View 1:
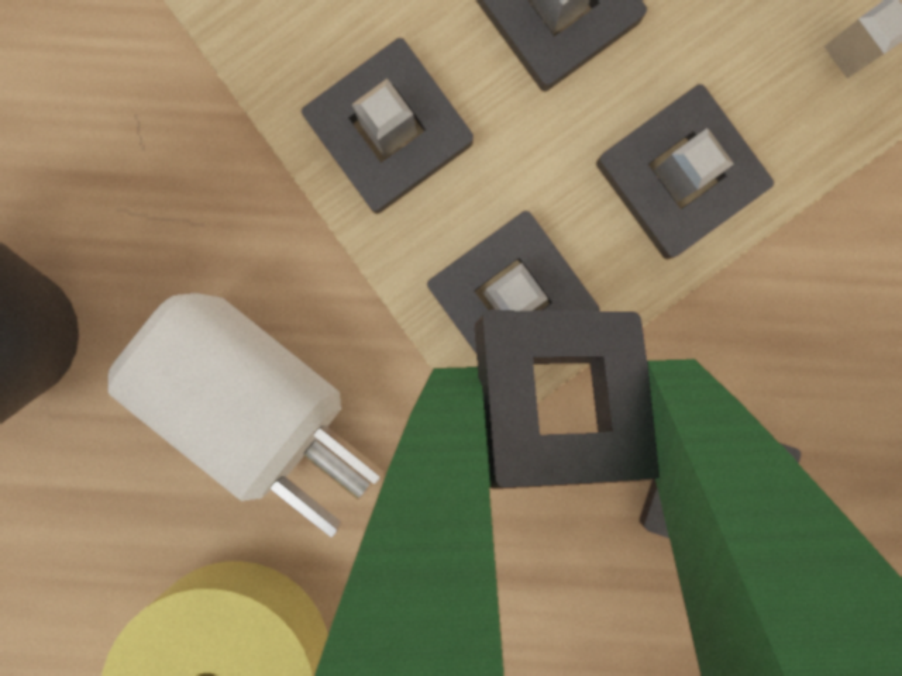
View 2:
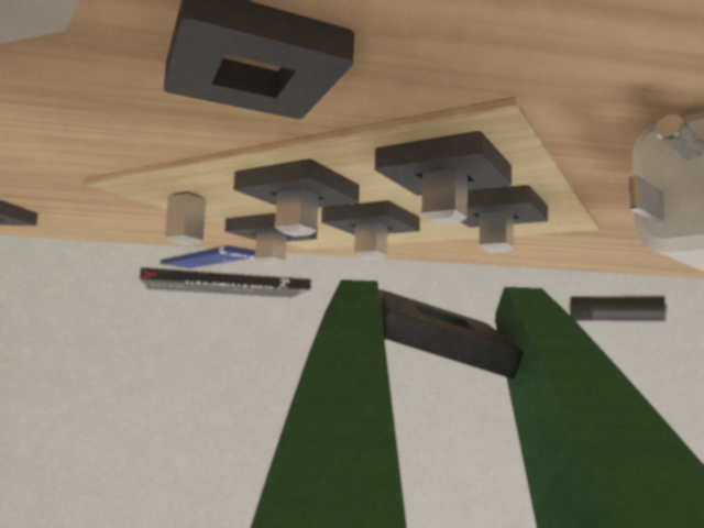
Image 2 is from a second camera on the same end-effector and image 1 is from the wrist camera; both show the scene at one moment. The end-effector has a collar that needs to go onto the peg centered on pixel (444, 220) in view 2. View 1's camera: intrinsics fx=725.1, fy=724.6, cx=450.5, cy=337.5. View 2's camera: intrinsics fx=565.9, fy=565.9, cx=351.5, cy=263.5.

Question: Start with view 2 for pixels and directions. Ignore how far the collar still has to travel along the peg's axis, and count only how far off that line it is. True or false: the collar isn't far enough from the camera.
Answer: True
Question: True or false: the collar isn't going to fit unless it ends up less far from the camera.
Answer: False
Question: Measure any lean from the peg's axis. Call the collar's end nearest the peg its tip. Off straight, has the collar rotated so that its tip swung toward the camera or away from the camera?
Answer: Toward the camera
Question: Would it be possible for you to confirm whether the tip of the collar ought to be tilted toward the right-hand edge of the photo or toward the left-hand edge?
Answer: It ought to be tilted toward the left-hand edge.
